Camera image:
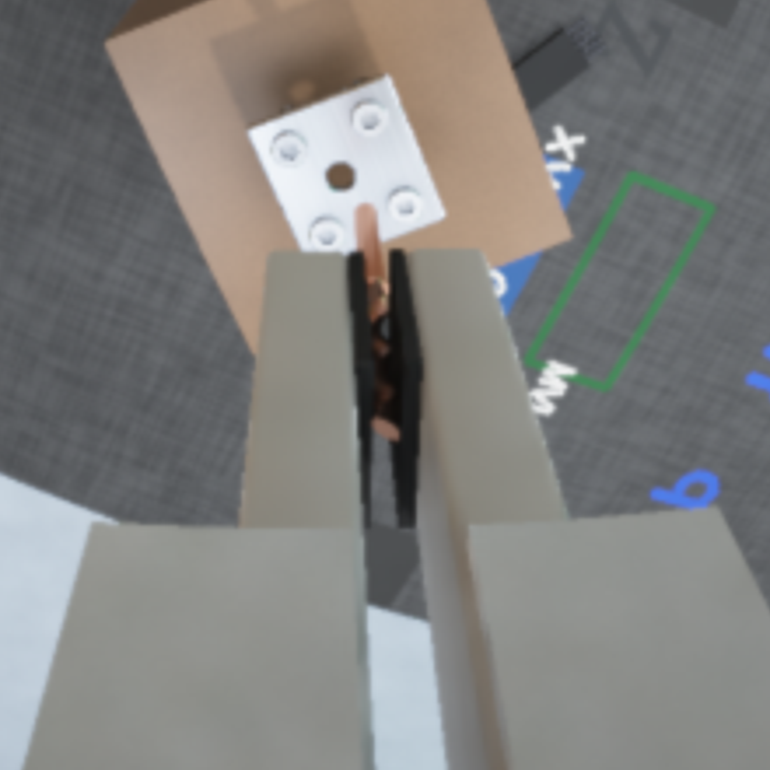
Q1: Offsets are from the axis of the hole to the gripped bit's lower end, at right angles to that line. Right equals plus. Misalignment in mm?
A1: 3.6 mm
